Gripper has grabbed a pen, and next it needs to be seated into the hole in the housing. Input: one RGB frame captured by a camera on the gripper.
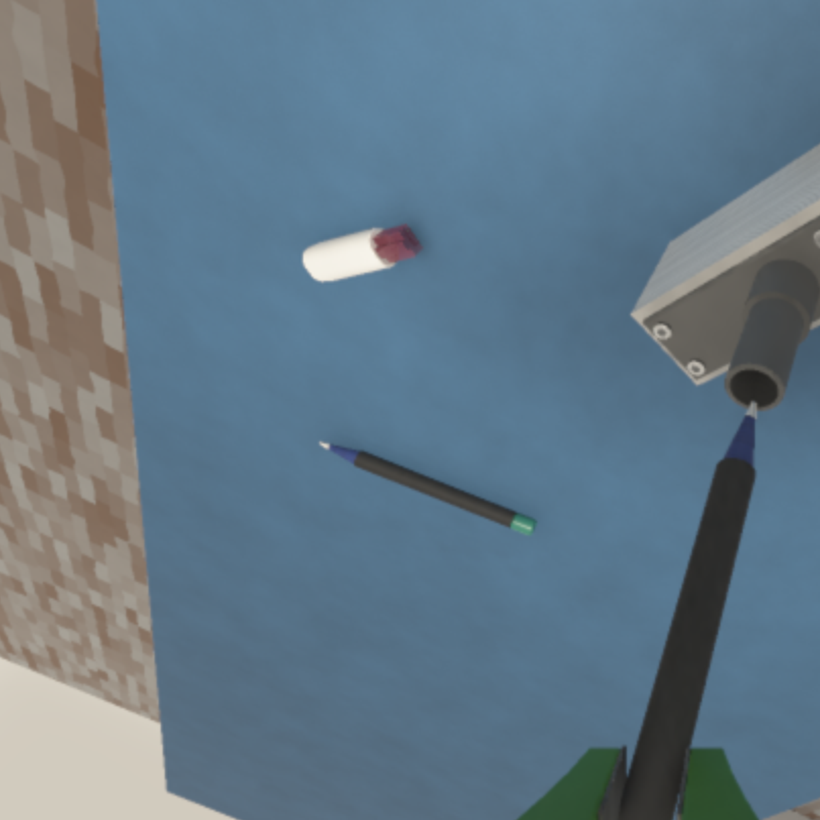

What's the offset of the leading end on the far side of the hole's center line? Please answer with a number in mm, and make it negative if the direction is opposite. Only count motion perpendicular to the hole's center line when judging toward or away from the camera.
-2.1
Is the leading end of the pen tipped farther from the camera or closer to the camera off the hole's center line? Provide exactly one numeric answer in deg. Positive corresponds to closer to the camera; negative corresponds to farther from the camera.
4
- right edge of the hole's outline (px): (777, 396)
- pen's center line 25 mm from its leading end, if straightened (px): (731, 472)
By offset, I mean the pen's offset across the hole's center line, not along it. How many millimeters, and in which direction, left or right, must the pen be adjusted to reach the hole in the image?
1.2 mm, left
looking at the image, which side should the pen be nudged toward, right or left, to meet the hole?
left
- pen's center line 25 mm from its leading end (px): (734, 478)
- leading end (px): (753, 403)
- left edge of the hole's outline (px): (730, 381)
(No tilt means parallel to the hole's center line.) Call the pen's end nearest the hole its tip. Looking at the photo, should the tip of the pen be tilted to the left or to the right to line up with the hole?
To the right.
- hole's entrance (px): (753, 388)
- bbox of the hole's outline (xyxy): [729, 369, 778, 407]
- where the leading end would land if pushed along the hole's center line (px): (759, 384)
